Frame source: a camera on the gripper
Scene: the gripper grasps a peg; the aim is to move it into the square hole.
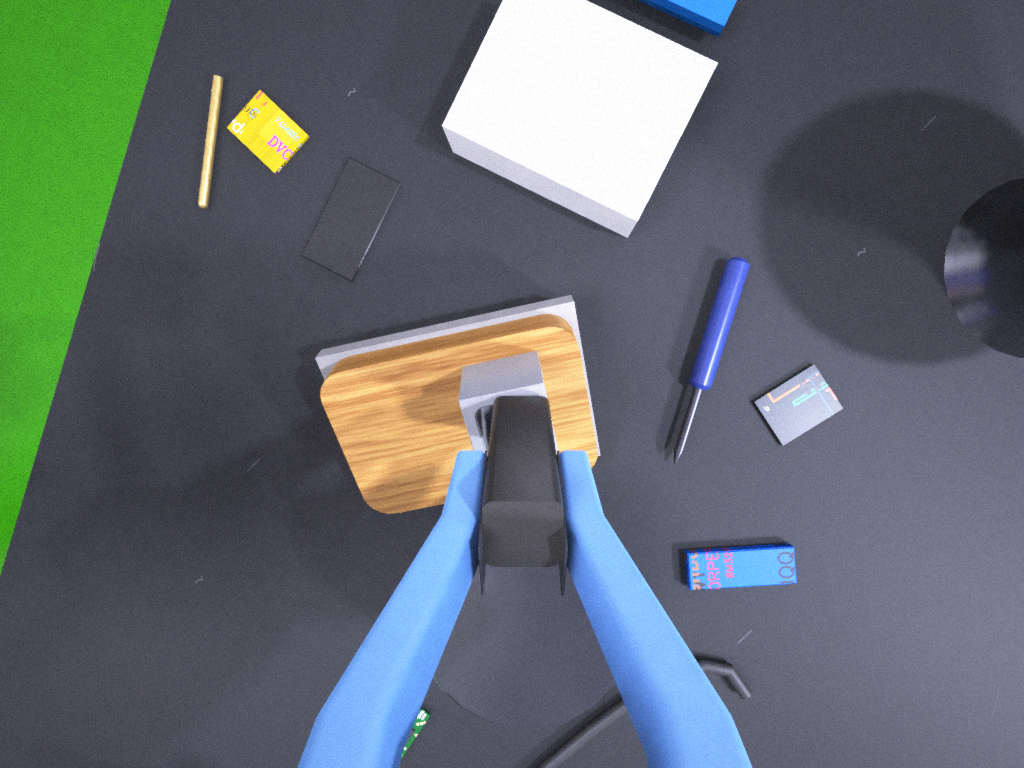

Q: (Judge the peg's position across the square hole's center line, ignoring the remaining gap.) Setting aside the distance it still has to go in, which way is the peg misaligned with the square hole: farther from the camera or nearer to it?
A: Nearer

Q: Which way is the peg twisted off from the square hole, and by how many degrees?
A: Clockwise, 12°

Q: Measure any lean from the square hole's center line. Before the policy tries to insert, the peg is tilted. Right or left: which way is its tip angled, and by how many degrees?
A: Right, 2 degrees

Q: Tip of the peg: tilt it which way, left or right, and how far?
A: 2° to the left

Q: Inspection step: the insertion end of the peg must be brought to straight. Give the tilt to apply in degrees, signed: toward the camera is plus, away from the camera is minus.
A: 4°

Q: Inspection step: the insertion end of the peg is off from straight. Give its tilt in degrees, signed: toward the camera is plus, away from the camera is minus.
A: -4°

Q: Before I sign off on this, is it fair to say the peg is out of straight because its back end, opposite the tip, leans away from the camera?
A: No

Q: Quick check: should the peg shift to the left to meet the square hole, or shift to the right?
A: It should shift to the left.

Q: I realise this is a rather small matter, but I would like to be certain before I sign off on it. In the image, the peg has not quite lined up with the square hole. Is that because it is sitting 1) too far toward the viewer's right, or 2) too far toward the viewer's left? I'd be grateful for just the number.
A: 1

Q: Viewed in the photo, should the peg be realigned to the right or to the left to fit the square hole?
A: Left
